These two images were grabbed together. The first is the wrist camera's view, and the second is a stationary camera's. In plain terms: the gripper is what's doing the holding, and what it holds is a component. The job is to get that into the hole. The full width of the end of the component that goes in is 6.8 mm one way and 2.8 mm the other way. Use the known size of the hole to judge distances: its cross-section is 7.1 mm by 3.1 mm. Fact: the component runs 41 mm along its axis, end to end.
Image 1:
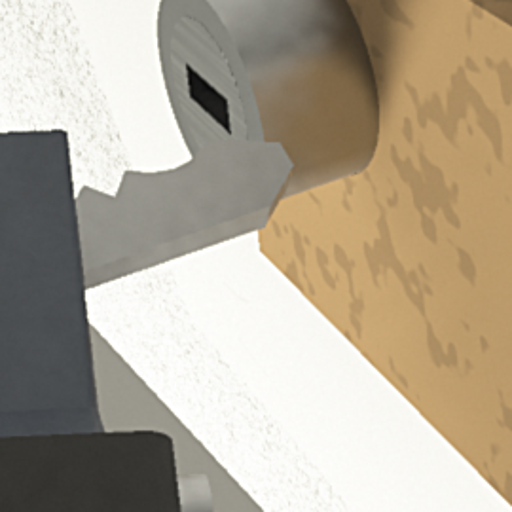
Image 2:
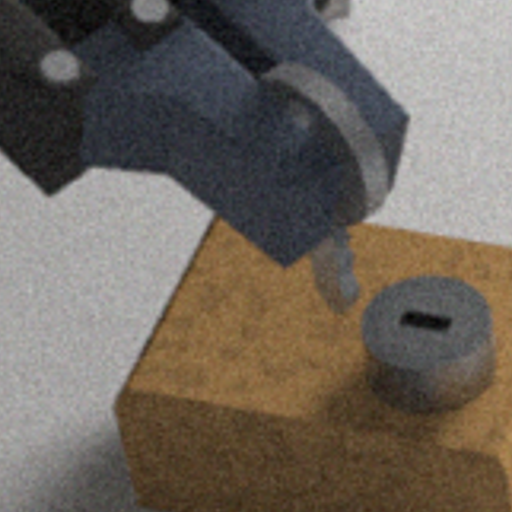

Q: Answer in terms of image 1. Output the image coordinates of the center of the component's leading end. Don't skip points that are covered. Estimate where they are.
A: [283, 165]
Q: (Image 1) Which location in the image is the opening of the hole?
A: [208, 98]
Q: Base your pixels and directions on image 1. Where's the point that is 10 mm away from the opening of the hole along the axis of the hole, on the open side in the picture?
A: [87, 138]
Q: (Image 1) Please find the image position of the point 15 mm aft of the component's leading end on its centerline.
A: [85, 233]
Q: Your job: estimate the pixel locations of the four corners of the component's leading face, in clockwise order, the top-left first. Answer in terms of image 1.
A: [279, 142], [293, 165], [287, 187], [273, 165]
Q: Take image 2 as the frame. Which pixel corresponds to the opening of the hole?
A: [426, 321]
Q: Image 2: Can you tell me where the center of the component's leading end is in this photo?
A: [341, 307]
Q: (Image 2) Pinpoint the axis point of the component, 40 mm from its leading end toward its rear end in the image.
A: [307, 85]
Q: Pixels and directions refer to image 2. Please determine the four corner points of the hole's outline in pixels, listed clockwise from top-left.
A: [404, 309], [454, 317], [447, 333], [397, 324]
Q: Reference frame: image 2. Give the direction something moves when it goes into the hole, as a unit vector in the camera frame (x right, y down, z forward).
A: [0.03, 0.67, 0.74]
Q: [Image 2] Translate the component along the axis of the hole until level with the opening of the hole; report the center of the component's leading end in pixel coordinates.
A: [342, 308]
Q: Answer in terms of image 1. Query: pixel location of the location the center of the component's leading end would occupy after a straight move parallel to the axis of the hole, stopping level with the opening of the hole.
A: [285, 164]
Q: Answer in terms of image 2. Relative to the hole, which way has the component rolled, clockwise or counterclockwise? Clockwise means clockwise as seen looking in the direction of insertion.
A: Clockwise
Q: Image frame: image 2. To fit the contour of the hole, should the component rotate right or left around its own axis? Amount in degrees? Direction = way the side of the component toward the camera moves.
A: Right, 27°
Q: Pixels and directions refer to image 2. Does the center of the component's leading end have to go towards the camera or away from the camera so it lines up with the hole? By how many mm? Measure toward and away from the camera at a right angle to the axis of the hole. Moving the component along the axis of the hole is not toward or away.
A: Towards, 5 mm
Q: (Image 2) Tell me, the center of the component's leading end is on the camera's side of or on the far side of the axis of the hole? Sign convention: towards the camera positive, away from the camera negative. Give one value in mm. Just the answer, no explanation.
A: -5
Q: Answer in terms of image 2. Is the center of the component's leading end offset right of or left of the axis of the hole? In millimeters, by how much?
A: Left, 11 mm
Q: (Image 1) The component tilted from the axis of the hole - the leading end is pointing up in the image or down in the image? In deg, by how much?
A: 0°
